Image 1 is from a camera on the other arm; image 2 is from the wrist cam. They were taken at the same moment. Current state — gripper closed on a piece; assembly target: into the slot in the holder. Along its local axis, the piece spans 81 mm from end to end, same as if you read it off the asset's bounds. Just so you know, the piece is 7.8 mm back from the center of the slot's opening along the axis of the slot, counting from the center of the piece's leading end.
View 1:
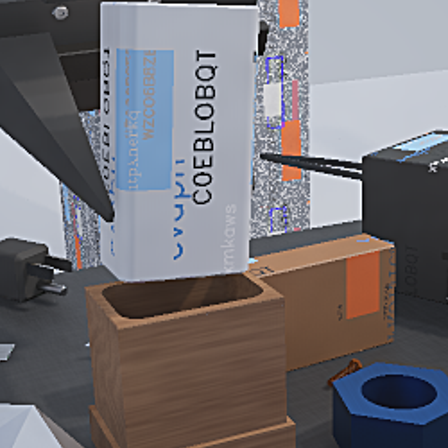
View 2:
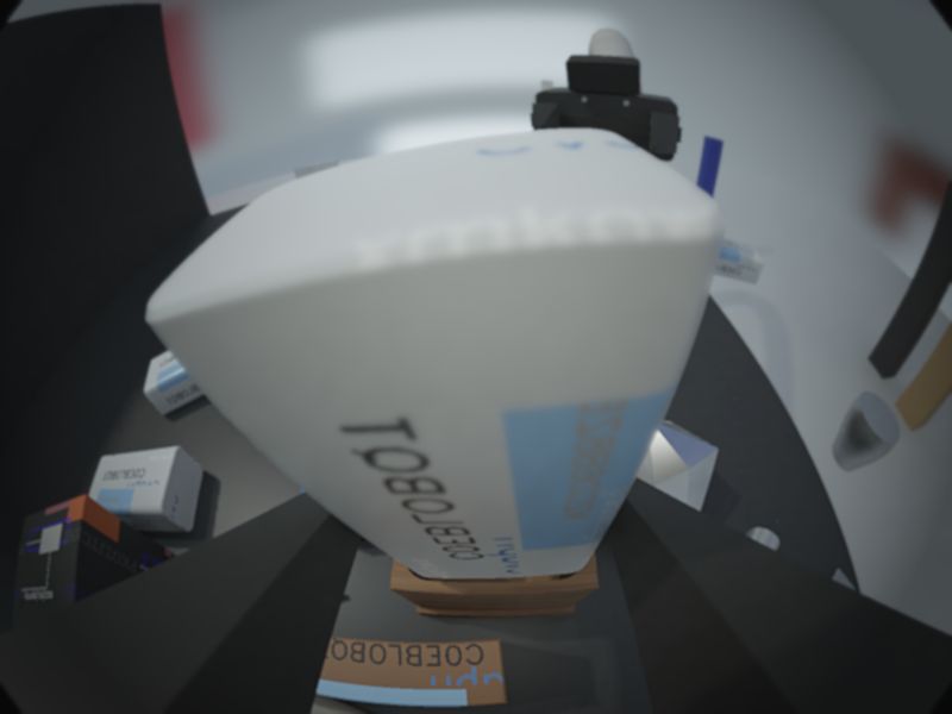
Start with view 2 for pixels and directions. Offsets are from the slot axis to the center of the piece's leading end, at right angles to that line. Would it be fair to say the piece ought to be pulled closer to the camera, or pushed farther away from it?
pushed
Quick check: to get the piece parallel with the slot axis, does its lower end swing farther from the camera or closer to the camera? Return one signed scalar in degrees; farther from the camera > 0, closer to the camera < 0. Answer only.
-1
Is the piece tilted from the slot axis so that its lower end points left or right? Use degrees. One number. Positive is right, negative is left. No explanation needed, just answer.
+5
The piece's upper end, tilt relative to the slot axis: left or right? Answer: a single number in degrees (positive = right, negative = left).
-5
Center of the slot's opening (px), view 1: (181, 291)
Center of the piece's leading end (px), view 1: (173, 266)
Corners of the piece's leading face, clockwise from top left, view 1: (99, 260), (218, 251), (250, 272), (123, 283)
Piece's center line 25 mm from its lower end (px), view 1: (175, 189)
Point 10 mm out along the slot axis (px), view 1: (179, 261)
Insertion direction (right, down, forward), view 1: [0.05, 0.95, 0.30]
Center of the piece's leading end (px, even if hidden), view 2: (498, 526)
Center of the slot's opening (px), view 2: (494, 526)
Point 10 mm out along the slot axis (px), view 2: (493, 514)
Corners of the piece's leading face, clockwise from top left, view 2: (422, 483), (575, 473), (587, 568), (414, 574)
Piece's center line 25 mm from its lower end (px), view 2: (486, 487)
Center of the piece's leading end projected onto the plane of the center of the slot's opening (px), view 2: (498, 535)
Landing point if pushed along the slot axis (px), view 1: (175, 289)
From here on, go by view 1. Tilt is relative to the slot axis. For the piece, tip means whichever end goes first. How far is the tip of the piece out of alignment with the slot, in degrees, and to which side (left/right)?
4 degrees, left
